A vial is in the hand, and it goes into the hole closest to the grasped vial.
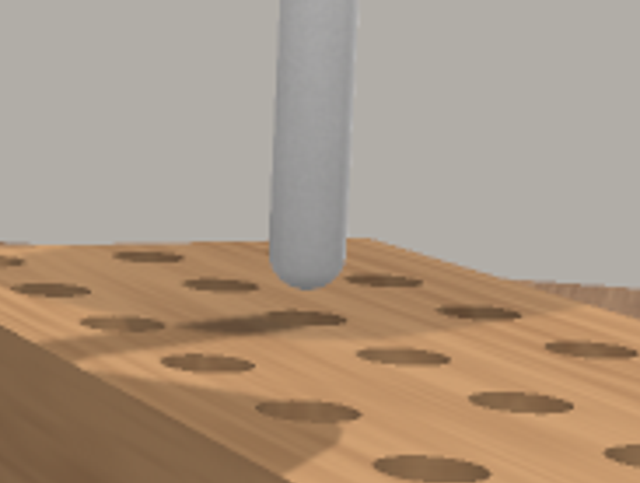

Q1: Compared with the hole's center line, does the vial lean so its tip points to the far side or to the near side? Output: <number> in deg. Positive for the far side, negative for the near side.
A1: 0

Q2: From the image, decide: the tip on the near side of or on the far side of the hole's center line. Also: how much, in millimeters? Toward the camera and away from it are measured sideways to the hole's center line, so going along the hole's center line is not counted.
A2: Can't tell exactly from this view: probably between 5 mm to the near side and 5 mm to the far side. I'd look again from closer, or from another side.

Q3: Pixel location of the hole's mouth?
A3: (304, 318)

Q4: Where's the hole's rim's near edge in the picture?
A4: (303, 325)

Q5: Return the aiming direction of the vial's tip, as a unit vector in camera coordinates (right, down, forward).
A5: [-0.01, 0.99, 0.13]

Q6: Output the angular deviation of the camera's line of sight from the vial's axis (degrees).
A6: 81

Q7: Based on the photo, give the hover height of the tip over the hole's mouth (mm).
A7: 3

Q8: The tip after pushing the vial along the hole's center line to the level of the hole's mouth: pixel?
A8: (304, 318)
